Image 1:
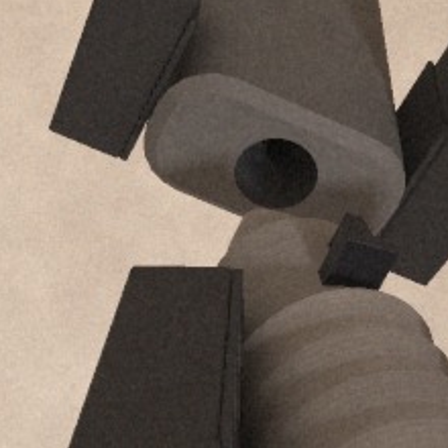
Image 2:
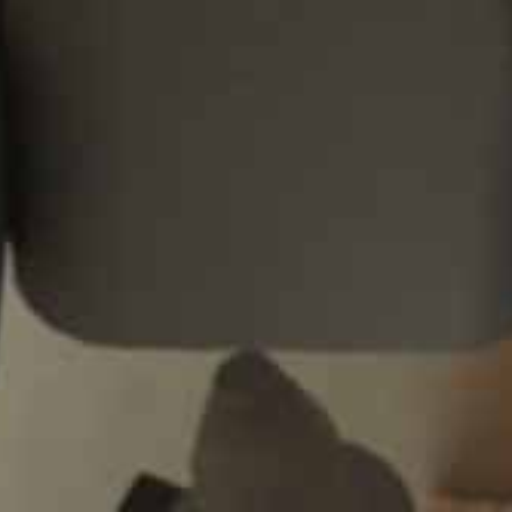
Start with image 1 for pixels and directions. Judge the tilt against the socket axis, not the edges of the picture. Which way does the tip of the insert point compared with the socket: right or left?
Left
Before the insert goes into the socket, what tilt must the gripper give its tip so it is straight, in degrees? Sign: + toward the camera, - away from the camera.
+3°
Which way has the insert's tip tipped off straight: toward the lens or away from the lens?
Away from the lens, by 3°.
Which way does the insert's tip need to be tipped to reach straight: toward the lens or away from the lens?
Toward the lens, by 3°.
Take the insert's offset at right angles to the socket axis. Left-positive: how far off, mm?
1.9 mm
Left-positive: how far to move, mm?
-1.9 mm
